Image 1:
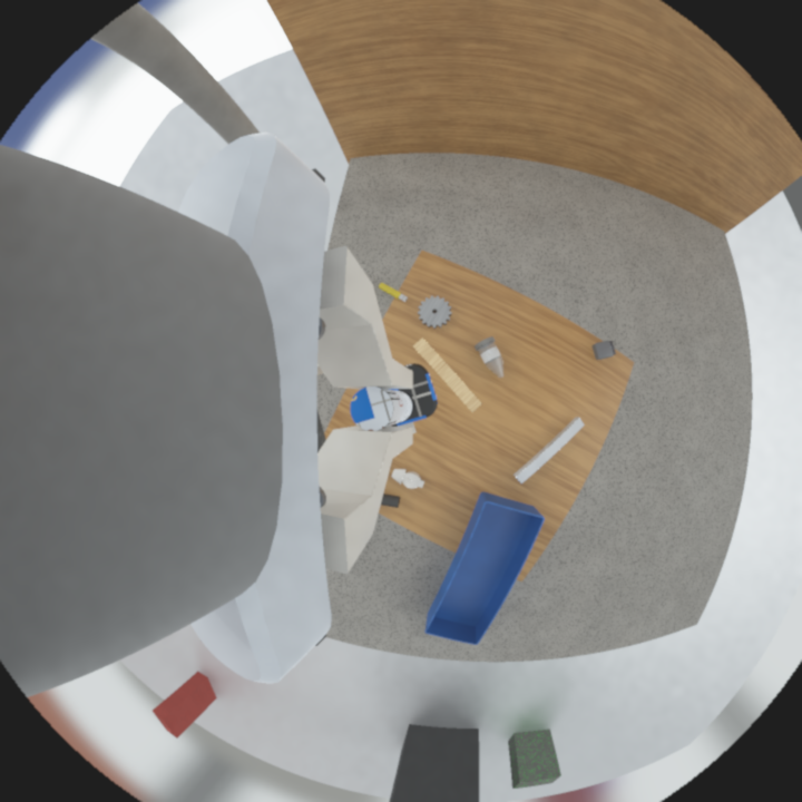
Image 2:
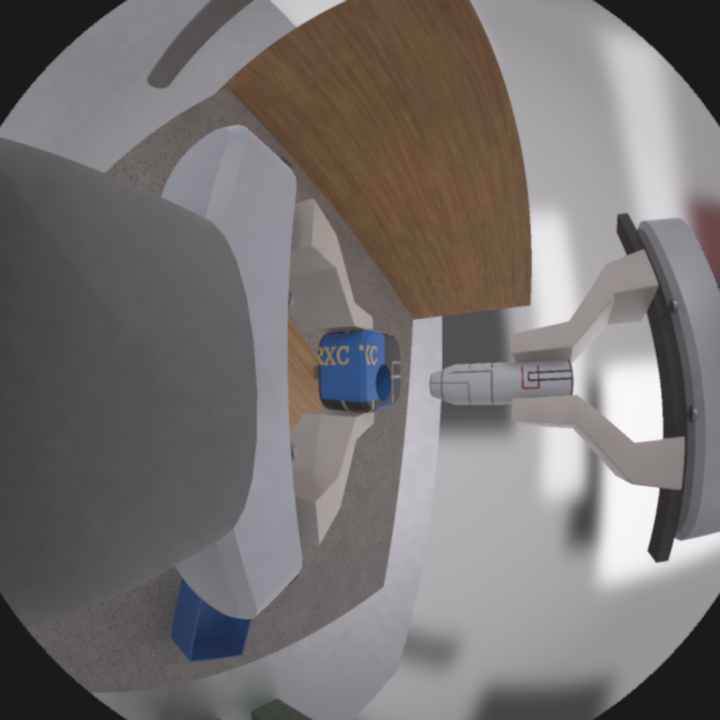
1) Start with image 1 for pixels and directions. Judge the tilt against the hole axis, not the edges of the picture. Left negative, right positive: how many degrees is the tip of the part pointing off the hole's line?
2°

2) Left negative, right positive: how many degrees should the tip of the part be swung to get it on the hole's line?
-2°

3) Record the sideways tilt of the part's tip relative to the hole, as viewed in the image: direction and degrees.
Right, 2°

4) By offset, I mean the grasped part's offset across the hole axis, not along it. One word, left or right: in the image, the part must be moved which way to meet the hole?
left

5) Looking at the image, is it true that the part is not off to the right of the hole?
No

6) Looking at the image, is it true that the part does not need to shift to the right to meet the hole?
Yes
